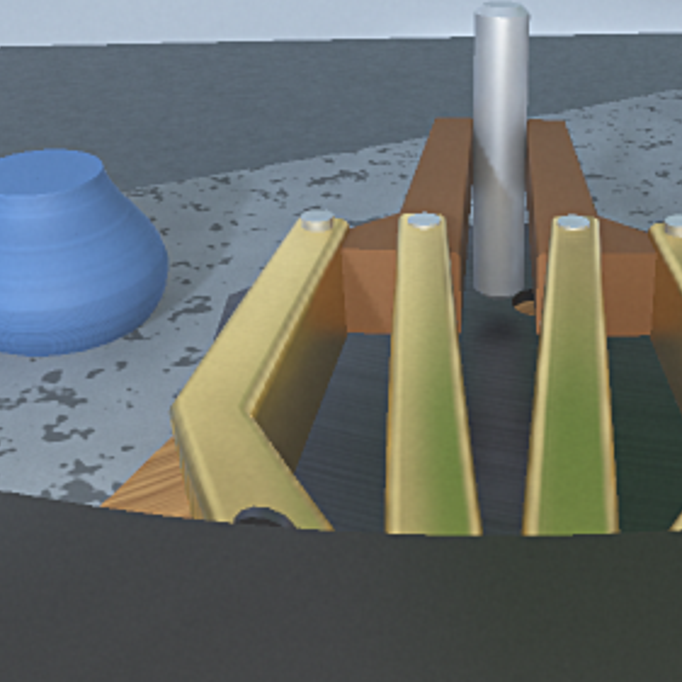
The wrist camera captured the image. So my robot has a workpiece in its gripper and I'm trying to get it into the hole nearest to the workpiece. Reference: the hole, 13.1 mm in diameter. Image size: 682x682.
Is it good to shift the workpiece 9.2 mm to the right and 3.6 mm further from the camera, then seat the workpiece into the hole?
Yes. It's already straight, so go ahead.

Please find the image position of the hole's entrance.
[542, 302]

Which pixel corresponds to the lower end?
[498, 291]

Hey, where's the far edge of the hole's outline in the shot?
[541, 288]

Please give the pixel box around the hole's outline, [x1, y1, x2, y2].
[511, 288, 572, 316]

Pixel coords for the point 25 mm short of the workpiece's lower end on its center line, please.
[499, 180]

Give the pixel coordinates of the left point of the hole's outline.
[511, 301]

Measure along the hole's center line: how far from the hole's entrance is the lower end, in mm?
4.2 mm

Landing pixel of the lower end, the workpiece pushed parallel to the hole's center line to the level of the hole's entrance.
[498, 308]
